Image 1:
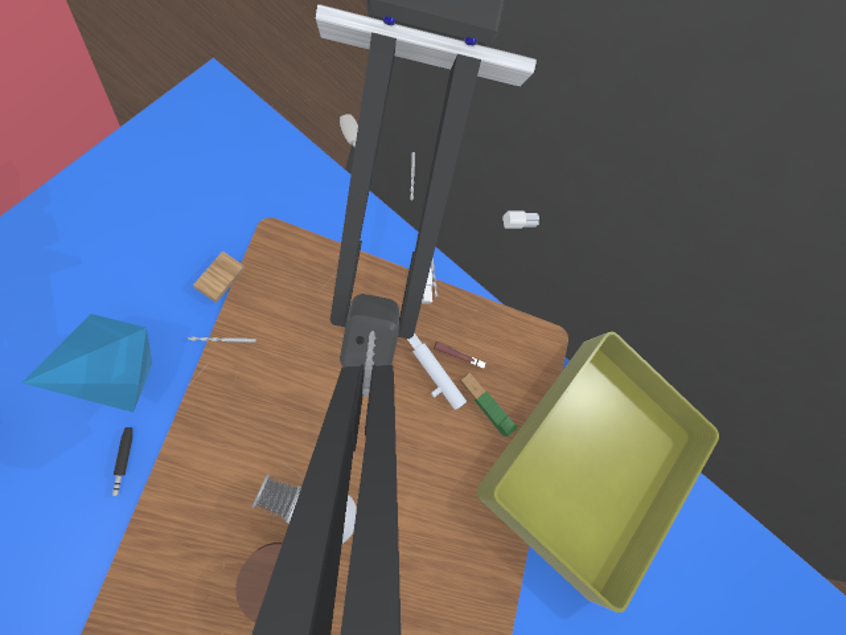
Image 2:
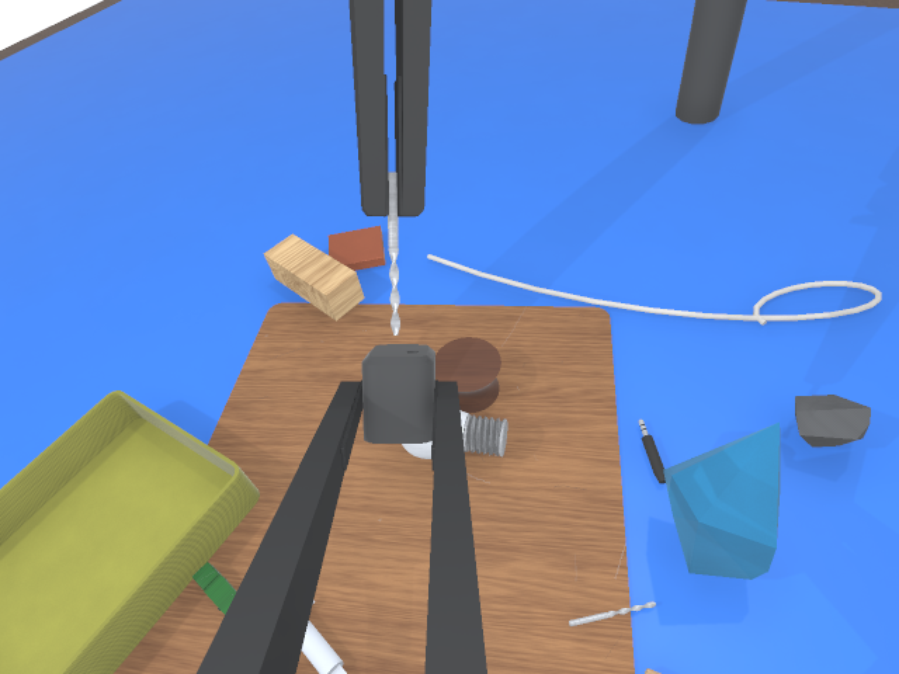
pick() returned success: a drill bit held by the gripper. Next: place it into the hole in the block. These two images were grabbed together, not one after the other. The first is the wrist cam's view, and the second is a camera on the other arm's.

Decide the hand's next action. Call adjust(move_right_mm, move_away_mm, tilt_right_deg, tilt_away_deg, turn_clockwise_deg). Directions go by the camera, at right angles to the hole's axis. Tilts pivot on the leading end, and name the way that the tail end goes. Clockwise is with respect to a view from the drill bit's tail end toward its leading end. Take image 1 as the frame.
adjust(-5.2, 7.4, 0, 2, 0)
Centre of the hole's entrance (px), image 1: (359, 340)
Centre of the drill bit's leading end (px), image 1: (372, 334)
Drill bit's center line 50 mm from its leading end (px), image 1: (366, 393)
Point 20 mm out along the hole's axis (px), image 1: (355, 362)
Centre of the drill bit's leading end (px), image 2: (395, 334)
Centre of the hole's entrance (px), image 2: (412, 351)
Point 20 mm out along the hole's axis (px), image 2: (412, 292)
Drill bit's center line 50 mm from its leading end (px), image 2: (391, 172)
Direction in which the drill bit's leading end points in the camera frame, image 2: [0.01, 0.98, 0.19]
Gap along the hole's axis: 7.0 mm
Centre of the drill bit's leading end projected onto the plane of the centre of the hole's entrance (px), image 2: (396, 356)
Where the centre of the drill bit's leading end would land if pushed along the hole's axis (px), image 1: (373, 327)
